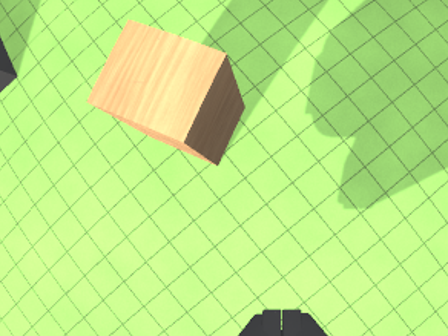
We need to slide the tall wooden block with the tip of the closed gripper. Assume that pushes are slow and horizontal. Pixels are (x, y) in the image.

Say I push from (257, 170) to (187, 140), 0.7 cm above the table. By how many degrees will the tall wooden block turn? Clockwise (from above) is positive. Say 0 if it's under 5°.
51
